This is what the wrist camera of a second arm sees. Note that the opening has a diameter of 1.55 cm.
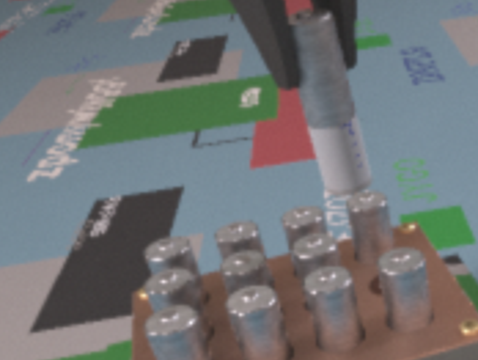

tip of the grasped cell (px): [349, 185]
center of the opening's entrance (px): [391, 283]
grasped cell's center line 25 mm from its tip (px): [328, 106]
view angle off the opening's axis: 58 deg
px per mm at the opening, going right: 3.0
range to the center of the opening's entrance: 25.1 cm
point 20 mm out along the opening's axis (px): [382, 231]
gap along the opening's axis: 39.0 mm
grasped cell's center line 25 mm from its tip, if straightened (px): [333, 105]
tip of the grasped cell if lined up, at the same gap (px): [373, 177]
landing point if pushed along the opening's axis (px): [369, 292]
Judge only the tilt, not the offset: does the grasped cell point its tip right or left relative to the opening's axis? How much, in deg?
3 deg right
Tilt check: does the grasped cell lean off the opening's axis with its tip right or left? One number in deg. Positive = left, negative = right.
-3
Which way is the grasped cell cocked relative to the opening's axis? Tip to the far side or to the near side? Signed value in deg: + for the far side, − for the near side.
+1
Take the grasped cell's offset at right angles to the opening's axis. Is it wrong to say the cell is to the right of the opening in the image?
Yes
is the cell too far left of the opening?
yes
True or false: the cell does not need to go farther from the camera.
False
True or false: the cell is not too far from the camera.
True
